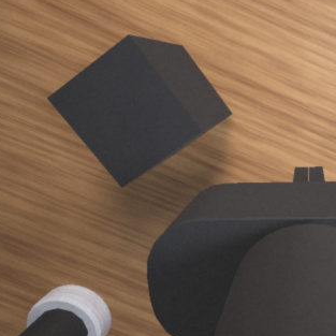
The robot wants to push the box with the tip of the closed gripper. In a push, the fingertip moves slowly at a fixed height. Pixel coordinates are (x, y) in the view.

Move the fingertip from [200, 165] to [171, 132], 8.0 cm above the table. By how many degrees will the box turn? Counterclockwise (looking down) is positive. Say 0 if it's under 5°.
10
